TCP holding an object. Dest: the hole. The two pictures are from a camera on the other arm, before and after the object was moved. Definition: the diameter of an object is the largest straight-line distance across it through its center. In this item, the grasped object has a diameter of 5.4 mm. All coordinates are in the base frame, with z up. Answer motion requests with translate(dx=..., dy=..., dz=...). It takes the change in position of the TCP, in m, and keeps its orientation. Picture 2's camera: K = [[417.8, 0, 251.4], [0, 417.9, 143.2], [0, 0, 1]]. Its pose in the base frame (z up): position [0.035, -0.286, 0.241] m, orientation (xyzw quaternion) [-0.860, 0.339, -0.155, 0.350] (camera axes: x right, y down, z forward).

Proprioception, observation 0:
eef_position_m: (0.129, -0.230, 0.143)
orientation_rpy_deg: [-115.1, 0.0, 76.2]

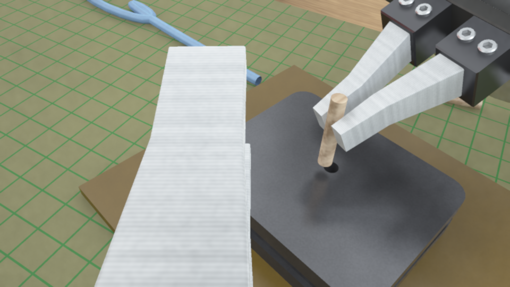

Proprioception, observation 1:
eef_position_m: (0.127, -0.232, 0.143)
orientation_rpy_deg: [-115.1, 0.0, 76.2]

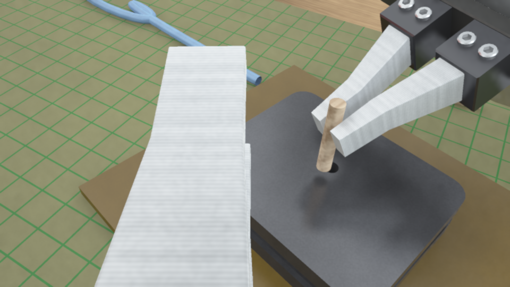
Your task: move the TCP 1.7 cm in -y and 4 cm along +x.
translate(dx=0.040, dy=-0.017, dz=0.000)
